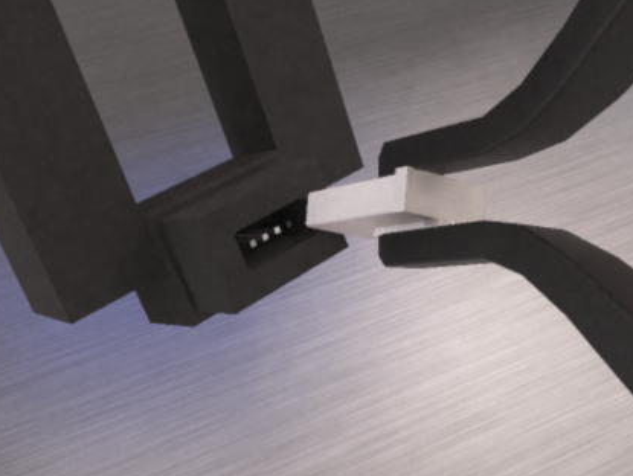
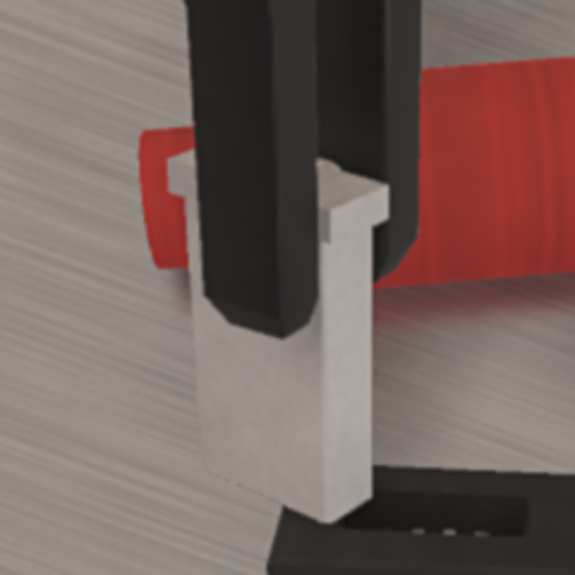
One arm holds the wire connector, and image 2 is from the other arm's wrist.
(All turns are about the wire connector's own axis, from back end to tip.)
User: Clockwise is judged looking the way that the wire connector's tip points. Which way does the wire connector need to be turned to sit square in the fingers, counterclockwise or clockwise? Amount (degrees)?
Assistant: counterclockwise, 6°

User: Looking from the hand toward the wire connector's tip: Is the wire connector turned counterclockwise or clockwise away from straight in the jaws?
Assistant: clockwise

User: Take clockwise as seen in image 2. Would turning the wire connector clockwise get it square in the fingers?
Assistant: no

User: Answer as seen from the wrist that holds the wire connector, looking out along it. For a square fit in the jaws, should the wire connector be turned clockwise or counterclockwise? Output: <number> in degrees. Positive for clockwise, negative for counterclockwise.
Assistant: -6
